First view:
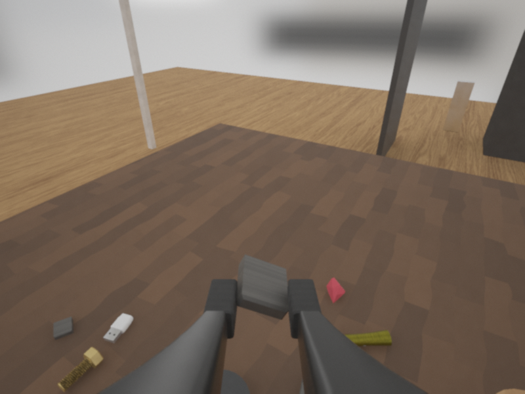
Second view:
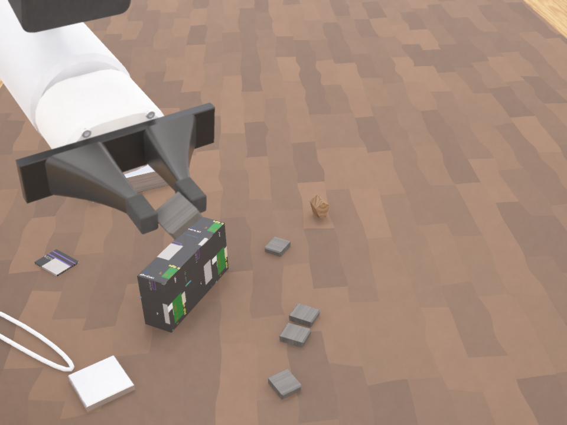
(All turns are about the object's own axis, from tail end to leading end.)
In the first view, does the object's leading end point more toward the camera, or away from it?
Away
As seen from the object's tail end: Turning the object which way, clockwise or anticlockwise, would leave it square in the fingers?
Anticlockwise
